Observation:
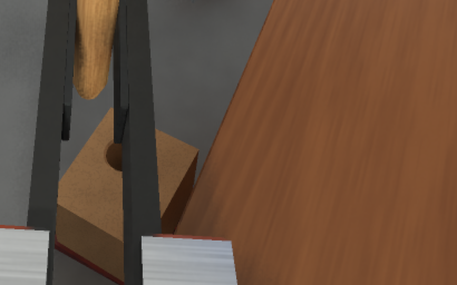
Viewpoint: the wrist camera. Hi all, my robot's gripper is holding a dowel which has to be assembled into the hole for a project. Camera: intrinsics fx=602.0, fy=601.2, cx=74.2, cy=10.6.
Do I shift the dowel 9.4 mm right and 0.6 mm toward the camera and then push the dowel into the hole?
Not yet. Tilt the dowel's tail end 7 degrees left, pivoting on its tip. Then make that move, and push it straight in.
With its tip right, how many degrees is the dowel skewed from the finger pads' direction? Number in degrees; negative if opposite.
0
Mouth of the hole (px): [123, 154]
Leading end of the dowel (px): [88, 90]
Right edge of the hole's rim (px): [141, 153]
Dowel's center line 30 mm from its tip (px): [96, 18]
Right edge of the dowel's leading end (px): [99, 90]
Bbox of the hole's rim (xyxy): [106, 138, 141, 170]
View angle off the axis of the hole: 30 degrees
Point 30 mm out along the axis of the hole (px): [122, 100]
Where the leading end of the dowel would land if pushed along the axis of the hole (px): [94, 154]
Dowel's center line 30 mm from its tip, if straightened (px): [81, 17]
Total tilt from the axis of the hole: 7 degrees
